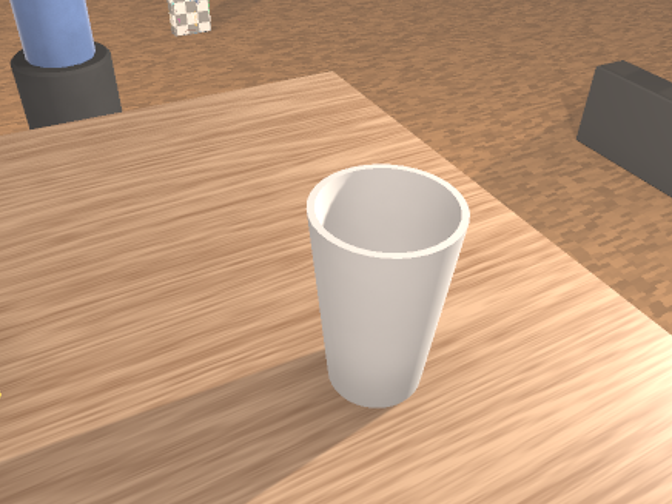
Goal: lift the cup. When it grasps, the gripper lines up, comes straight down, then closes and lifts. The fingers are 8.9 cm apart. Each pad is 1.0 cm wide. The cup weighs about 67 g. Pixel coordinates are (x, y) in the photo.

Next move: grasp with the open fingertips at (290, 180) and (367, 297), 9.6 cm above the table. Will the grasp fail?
Yes.
